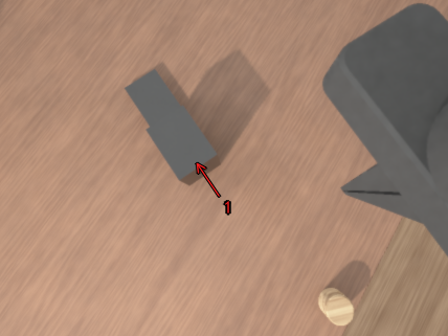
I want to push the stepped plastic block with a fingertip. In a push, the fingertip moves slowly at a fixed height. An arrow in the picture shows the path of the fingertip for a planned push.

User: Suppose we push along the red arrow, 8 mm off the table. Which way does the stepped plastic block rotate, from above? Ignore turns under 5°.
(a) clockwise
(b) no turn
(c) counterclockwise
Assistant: b

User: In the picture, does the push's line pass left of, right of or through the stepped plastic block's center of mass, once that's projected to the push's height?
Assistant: Through it

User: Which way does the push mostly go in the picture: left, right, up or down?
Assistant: up

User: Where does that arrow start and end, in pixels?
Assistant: From (219, 196) to (197, 163)
